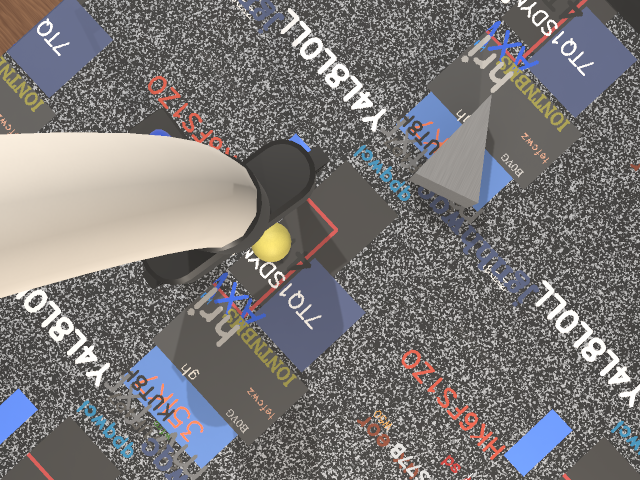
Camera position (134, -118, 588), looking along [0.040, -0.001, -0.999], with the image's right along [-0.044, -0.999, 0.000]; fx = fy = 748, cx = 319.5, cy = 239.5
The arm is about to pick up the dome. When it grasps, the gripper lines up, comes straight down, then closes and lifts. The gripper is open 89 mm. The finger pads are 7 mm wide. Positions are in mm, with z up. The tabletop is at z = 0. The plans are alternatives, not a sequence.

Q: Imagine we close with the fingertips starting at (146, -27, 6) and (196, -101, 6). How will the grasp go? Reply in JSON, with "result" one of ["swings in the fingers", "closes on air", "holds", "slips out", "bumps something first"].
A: {"result": "closes on air"}

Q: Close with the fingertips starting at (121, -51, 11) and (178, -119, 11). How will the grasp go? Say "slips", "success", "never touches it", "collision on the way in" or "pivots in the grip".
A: slips
